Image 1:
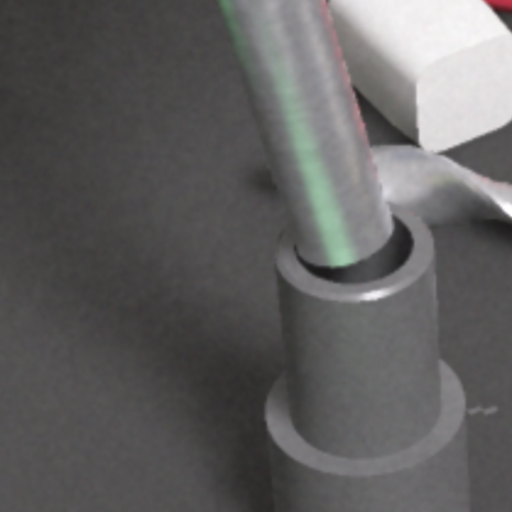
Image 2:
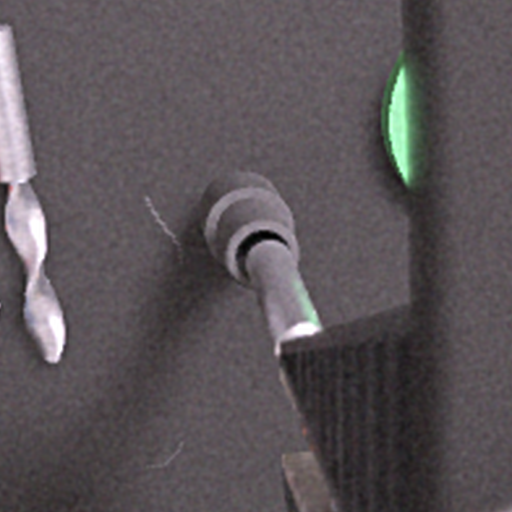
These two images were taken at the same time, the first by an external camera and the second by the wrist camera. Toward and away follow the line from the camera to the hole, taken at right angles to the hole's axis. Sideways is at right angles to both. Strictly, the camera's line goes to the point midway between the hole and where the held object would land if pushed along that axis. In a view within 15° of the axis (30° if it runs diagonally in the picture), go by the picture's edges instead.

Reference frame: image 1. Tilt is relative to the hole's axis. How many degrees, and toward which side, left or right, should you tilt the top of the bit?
10.8 degrees, right
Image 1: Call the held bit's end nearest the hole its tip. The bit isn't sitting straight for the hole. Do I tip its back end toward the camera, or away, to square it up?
Toward
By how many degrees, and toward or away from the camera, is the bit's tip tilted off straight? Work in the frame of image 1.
3.4 degrees, toward the camera.
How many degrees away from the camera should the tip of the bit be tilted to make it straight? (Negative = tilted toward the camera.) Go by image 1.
3.4°
